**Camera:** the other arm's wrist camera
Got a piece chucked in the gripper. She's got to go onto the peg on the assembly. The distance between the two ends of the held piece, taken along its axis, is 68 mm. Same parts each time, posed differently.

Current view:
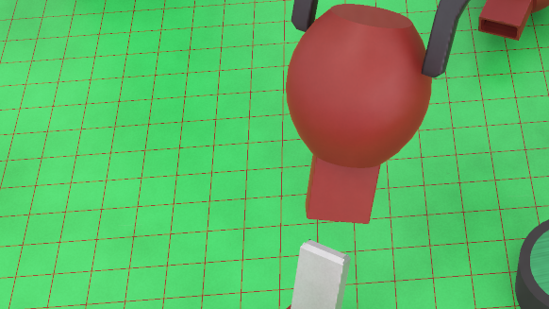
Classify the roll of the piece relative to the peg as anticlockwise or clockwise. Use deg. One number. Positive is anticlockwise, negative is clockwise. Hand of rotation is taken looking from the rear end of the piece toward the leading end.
34
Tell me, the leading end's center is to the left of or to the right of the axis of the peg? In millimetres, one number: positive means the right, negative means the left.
1
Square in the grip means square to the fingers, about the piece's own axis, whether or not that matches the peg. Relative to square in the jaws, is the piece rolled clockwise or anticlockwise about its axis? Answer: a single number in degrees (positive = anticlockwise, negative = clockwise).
32
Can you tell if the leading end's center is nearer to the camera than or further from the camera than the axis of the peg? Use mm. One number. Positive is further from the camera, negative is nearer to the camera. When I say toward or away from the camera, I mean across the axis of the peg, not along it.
4
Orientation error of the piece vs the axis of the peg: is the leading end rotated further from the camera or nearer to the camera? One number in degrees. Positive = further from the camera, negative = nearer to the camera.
0
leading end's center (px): (336, 214)
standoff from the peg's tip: 12 mm

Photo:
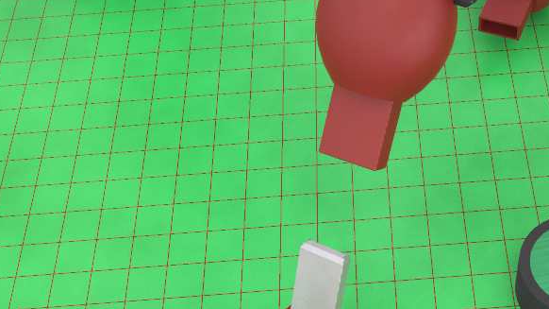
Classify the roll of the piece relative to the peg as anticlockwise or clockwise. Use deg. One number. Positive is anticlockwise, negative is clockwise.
1
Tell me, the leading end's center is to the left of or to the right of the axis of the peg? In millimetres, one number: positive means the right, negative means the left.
3
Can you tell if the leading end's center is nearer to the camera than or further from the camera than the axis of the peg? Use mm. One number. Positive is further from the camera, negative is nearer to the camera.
7
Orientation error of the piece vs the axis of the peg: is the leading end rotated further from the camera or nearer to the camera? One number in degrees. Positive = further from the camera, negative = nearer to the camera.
-13
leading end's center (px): (352, 160)
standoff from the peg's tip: 31 mm

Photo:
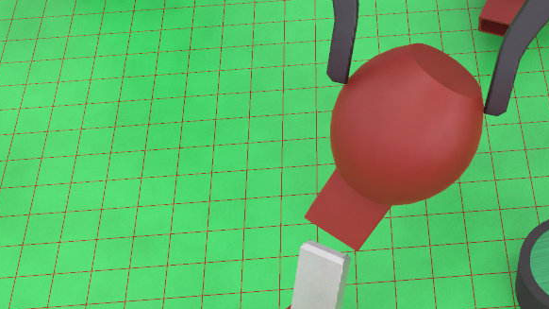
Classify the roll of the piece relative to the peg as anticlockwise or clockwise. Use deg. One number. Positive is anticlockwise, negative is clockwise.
14
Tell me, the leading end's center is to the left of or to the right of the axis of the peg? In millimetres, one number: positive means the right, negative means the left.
2
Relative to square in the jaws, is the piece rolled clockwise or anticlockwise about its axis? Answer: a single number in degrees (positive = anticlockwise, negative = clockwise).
-8
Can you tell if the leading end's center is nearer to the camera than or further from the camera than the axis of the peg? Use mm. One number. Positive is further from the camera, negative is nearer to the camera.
-1
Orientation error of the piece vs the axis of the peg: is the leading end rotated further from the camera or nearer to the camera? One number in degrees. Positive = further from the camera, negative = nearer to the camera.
8
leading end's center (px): (334, 227)
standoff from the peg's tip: 9 mm

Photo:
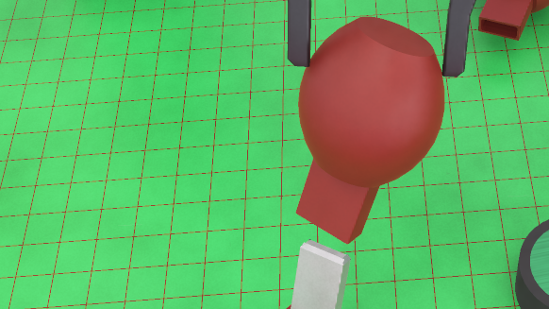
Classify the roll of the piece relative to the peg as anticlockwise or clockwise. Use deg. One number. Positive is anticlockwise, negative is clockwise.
-2
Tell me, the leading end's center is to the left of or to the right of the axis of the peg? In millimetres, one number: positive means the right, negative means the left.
-1
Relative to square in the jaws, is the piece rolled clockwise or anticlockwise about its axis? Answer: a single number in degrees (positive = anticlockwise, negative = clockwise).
-27
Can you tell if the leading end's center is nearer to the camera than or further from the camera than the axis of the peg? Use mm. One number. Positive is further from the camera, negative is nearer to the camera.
-2
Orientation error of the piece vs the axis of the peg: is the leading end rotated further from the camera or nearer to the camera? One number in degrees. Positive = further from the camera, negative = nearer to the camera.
4
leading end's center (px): (328, 223)
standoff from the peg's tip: 11 mm

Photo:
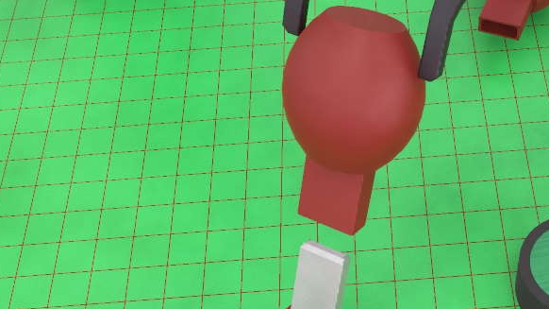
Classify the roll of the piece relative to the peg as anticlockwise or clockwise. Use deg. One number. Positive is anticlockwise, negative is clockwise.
0
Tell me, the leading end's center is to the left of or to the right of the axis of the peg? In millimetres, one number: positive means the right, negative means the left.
0
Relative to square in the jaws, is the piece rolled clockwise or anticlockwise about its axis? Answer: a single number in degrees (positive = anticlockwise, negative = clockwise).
0
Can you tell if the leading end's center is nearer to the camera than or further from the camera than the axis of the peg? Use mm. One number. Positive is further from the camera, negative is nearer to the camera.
0
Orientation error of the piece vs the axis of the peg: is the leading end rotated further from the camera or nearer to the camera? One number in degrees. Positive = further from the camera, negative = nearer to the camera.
0
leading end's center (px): (331, 219)
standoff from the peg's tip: 11 mm

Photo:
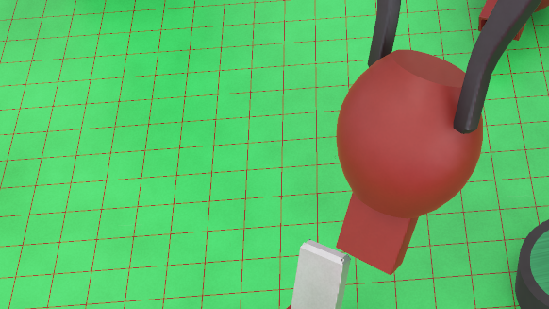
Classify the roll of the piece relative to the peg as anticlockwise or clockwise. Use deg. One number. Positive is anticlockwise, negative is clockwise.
1
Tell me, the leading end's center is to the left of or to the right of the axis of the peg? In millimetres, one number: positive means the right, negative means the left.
14
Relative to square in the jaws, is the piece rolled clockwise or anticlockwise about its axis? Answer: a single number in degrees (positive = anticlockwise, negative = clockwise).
32
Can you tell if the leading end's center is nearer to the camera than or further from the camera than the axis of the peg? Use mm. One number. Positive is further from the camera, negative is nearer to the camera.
-6
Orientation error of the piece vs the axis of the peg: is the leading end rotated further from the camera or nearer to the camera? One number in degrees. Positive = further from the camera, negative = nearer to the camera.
2
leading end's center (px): (369, 255)
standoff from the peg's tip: 4 mm

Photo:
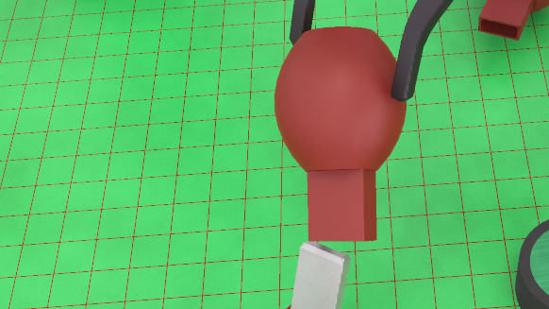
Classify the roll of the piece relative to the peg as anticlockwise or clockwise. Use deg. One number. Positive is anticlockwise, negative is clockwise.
-2
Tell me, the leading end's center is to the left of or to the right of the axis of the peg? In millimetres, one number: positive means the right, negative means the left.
5
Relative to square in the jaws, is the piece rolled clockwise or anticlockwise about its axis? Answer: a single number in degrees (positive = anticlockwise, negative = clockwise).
11
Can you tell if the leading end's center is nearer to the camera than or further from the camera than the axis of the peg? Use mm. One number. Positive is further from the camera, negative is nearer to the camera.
-4
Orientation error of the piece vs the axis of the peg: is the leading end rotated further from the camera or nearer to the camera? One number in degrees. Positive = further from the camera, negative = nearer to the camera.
-29
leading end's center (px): (342, 241)
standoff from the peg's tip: 6 mm

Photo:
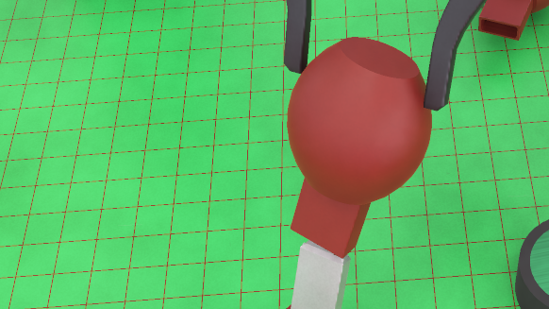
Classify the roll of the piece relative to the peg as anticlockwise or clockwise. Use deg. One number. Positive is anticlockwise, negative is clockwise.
0
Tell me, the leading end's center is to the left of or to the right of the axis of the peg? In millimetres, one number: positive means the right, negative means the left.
-2
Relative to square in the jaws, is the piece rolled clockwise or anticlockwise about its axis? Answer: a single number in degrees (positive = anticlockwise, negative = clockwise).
-1
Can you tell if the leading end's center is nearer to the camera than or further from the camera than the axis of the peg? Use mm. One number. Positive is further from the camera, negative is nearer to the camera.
-1
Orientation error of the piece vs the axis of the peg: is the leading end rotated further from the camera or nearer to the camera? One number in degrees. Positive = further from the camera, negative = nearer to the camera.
6
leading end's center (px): (323, 237)
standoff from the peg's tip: 4 mm
